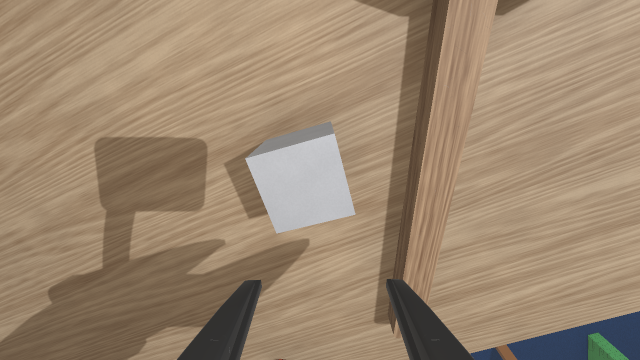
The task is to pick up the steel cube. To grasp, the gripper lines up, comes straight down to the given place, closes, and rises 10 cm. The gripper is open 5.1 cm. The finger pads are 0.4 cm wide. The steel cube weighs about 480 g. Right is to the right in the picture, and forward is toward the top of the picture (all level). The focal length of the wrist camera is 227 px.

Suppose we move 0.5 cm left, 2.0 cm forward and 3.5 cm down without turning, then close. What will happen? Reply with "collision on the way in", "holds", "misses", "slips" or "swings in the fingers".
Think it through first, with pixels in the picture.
Open fingertips: [264, 200] and [362, 199]
Their height above the table: 2.6 cm
Way in: clear.
The fingers overlap it by 1.3 cm from their tips.
Width at the pads: 4.1 cm
Once gripped, the pads press on it about 10° from head-on.
Weight: about 480 g
Center of mass: [305, 173], 1.5 cm horizontally from the middle of where it's gripped
The pads can hold that.
Answer: holds

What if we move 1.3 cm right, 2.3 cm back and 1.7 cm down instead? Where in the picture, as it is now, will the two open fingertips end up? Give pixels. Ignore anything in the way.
[299, 290] and [397, 290]

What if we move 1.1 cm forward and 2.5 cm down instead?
[271, 226] and [375, 225]

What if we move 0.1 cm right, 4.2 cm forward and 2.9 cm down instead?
[269, 164] and [380, 163]

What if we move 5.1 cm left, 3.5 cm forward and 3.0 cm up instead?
[0, 268] and [215, 267]

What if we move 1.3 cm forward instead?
[258, 257] and [389, 256]

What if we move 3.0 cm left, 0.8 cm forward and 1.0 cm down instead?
[197, 249] and [313, 248]

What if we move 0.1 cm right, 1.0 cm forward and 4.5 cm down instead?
[280, 208] and [368, 207]
